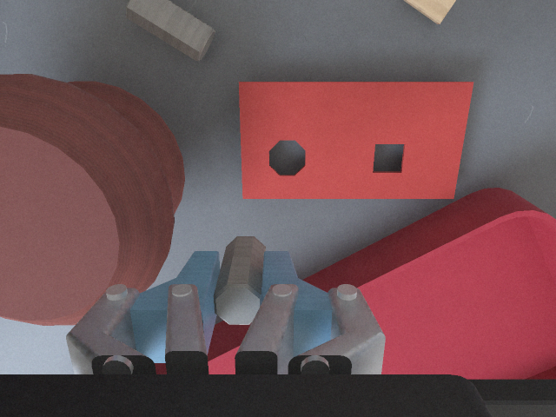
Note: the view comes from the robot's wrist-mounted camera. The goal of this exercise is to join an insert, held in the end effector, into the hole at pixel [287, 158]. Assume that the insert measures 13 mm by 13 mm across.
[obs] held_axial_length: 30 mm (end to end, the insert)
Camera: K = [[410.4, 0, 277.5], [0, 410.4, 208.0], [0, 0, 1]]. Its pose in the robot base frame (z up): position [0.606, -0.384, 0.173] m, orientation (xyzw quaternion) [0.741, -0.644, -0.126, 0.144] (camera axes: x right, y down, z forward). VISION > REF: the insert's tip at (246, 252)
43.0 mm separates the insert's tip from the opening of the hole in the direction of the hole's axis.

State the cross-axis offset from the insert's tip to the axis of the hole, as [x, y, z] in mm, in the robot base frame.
[22.5, -11.3, 0.0]
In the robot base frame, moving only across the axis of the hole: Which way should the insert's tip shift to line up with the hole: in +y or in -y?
-y
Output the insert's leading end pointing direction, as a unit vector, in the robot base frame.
[0.01, 0.00, -1.00]
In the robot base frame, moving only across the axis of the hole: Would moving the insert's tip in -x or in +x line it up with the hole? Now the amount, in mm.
22 mm +x
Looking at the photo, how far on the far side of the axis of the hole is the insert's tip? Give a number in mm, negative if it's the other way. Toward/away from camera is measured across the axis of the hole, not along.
22
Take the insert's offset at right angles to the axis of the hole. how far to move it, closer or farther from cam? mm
closer, 22 mm
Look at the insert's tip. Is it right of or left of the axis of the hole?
Left
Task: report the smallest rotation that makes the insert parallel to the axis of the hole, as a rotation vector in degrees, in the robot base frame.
[0, 0, 0]
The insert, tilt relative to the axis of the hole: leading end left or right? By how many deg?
0.1 degrees right
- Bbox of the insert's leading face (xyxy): [228, 237, 263, 267]
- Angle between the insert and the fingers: 0.6 degrees
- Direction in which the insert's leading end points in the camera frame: [0.00, -0.38, 0.92]
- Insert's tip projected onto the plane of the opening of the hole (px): (253, 205)
